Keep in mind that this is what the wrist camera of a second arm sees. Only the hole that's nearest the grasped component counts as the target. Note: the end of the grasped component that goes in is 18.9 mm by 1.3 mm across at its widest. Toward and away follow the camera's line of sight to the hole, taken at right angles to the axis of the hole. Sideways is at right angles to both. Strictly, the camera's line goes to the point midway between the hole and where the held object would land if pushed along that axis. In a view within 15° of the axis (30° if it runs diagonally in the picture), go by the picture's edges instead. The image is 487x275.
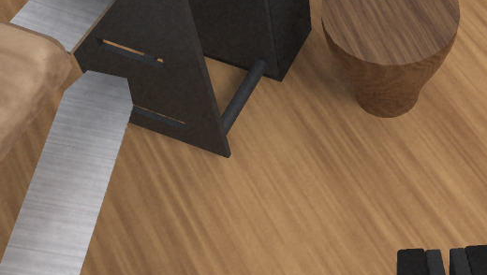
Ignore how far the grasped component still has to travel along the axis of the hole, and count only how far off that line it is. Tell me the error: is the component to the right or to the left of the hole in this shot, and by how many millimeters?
To the left, 1.5 millimeters
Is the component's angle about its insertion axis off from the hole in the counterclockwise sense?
No.
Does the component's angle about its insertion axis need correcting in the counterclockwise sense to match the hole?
Yes.
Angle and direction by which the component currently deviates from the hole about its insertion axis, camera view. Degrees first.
14.7° clockwise
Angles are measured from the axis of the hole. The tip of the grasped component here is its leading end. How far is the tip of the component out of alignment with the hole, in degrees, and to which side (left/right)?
16.0 degrees, left
